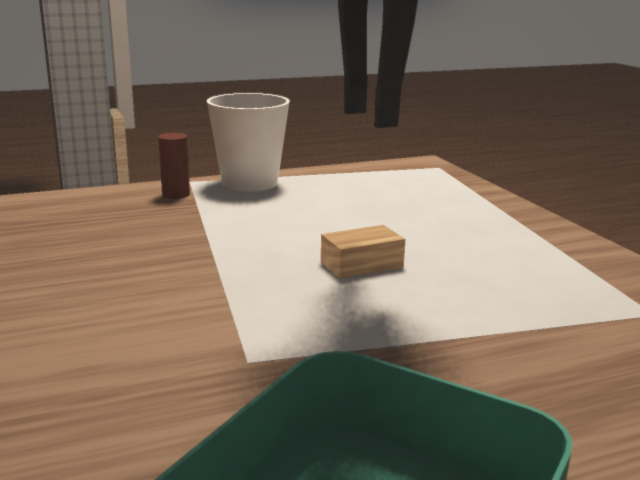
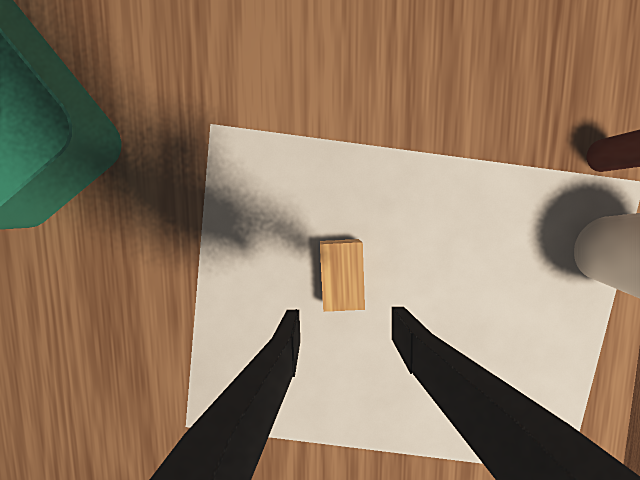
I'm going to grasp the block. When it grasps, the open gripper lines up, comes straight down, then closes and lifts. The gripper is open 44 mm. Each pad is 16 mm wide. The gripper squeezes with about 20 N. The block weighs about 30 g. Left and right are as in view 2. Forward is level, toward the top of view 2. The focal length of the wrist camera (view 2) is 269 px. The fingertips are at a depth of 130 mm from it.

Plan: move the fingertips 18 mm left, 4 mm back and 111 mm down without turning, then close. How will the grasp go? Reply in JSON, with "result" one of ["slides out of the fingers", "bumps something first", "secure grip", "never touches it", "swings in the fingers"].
{"result": "bumps something first"}
